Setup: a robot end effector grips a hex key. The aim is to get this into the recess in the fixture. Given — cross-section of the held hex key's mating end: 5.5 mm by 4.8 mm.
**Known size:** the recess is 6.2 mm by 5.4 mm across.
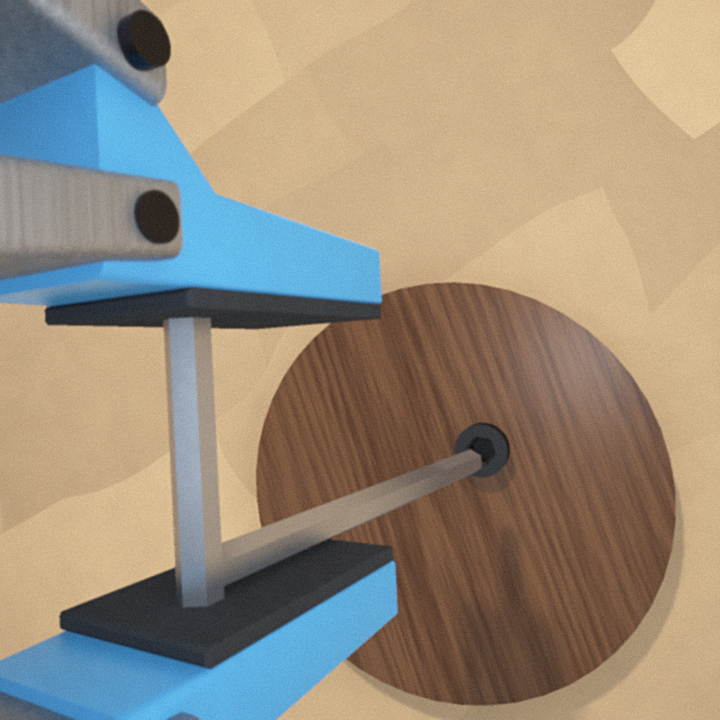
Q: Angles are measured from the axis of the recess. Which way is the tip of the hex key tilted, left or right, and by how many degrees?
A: Right, 12 degrees
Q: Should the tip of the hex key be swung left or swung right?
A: It should be swung left.
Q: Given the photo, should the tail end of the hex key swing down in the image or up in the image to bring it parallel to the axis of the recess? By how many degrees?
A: Up, 1°
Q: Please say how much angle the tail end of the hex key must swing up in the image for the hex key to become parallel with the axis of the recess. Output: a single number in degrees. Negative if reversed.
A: +1
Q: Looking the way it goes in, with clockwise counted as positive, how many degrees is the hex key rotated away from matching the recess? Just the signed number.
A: +17
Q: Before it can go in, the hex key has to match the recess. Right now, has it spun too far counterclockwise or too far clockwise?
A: clockwise
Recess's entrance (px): (480, 450)
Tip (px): (471, 461)
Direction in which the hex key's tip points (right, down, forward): [0.52, -0.02, 0.85]
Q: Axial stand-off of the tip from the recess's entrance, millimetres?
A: Hard to tell when looking along the axis: about 7 to 25 mm. A look from the side would help.
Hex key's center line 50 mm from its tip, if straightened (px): (417, 511)
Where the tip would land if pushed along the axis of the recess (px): (483, 450)
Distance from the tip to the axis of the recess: 0.6 mm
